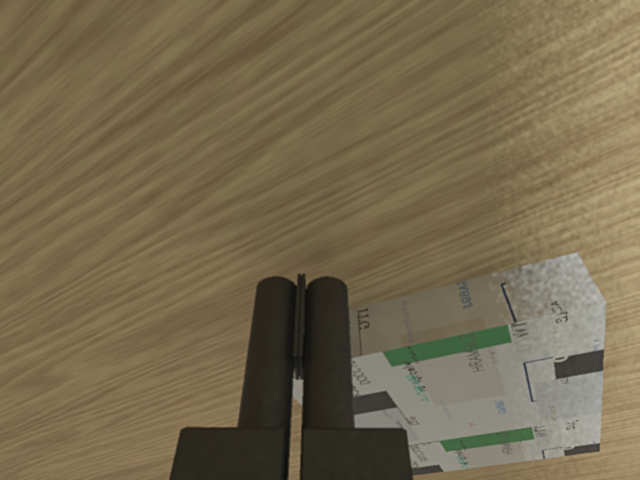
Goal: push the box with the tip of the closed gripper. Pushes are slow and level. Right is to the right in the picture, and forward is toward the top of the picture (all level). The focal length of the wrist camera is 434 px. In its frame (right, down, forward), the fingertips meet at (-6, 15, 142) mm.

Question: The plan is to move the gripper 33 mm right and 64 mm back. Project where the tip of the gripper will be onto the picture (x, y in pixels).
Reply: (382, 381)

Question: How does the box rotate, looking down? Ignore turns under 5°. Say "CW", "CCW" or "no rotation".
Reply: CCW

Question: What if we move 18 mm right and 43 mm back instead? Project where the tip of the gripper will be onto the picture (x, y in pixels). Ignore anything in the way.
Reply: (349, 355)
